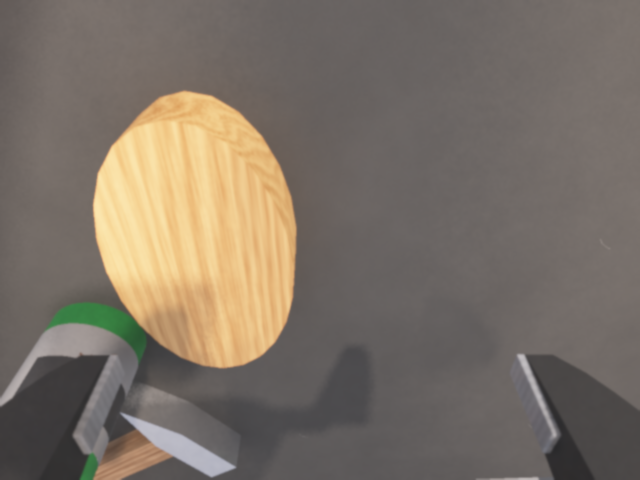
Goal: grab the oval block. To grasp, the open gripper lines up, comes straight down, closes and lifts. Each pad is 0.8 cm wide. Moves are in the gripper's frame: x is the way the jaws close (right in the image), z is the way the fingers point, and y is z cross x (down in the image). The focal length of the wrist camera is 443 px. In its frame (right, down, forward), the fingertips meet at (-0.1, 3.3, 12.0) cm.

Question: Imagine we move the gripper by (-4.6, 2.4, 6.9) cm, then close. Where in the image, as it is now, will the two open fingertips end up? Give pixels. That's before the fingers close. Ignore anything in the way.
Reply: (85, 266) and (333, 266)

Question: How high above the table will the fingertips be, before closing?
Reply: 2.5 cm

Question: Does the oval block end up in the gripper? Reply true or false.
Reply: true

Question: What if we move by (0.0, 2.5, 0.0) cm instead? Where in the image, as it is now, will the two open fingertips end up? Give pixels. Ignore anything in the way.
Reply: (143, 415) and (490, 414)

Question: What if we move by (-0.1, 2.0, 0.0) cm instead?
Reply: (137, 405) and (493, 405)

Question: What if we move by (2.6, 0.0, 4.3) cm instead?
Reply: (240, 262) and (544, 263)

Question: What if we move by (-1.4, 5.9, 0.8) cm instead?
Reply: (134, 448) and (424, 447)

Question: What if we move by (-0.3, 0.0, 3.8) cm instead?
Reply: (153, 272) and (465, 272)
